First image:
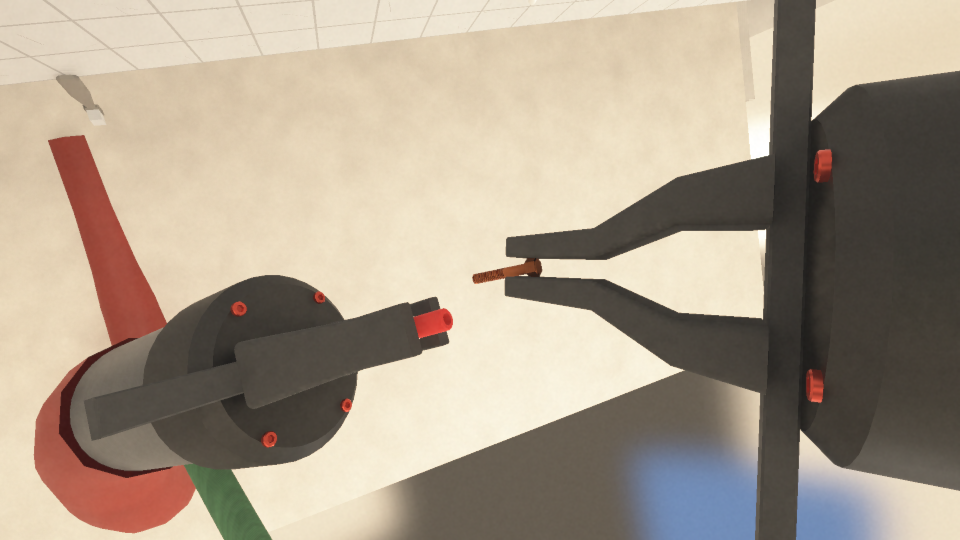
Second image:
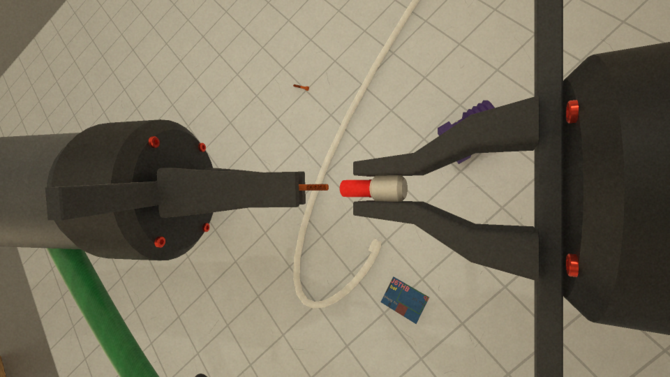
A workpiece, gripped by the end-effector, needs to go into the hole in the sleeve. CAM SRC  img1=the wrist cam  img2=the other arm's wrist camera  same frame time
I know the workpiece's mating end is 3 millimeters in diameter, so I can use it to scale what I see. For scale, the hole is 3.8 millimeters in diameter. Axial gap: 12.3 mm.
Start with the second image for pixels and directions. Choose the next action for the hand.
Tilt the workpiece's rear end 5.7° away from the camera, pivoting on its tip. Shift the workpiece 0.0005 m down in the image and 0.0087 m toward the camera. Then push it straight in.
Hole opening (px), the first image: (447, 318)
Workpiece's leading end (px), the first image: (474, 279)
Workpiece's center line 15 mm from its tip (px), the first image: (522, 269)
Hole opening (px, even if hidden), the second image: (343, 188)
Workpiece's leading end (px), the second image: (327, 187)
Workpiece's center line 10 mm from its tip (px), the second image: (307, 187)
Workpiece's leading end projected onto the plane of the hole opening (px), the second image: (352, 187)
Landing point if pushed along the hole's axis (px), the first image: (440, 290)
